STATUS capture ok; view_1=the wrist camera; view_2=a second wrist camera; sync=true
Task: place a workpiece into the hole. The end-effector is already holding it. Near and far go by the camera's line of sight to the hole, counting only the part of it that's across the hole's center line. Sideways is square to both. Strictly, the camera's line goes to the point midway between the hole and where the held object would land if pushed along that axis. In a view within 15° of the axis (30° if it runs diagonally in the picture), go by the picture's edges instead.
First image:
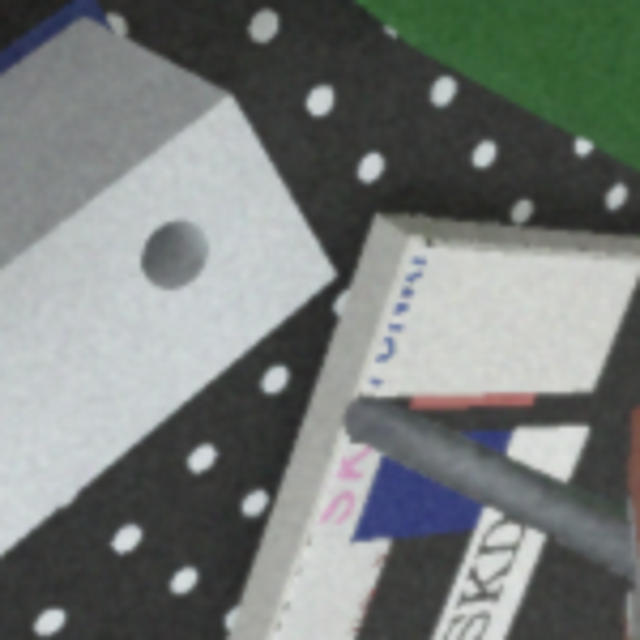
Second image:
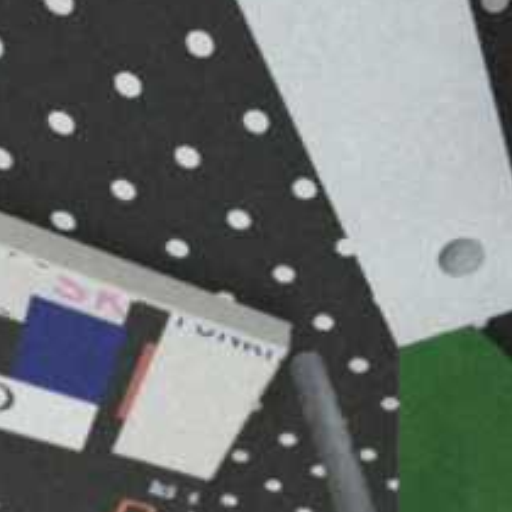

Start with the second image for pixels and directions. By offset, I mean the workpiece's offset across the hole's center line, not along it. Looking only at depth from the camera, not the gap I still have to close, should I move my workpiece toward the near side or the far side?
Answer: Toward the near side.

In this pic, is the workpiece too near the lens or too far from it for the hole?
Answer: Too far

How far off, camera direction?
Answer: 11.6 mm too far from the camera.

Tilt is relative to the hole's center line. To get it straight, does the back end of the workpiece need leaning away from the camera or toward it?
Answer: Toward the camera

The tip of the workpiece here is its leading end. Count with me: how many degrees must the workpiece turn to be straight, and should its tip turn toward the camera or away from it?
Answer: 2 degrees, away from the camera.

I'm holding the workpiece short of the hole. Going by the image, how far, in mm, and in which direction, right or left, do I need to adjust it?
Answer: 24.5 mm, right

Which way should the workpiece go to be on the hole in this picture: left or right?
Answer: right

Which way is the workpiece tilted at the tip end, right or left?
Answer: Left

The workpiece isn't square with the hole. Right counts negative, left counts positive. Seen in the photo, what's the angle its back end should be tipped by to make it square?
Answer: 10°
